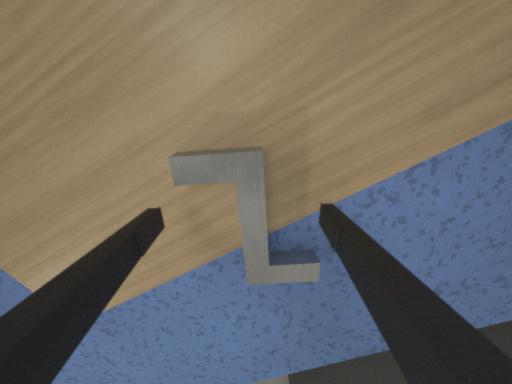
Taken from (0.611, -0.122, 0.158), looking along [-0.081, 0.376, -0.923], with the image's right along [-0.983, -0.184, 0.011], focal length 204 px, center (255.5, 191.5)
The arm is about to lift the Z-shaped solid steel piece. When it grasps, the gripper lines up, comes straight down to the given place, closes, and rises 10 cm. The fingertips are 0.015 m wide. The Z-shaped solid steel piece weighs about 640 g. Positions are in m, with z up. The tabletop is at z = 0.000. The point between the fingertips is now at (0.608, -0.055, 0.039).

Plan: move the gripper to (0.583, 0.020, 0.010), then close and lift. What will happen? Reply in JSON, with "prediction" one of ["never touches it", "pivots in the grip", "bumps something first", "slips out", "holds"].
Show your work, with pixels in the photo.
Open fingertips: (200, 274) and (311, 272)
Their height above the table: 0.010 m
Way in: a finger hits the Z-shaped solid steel piece at (313, 281).
Answer: {"prediction": "bumps something first"}
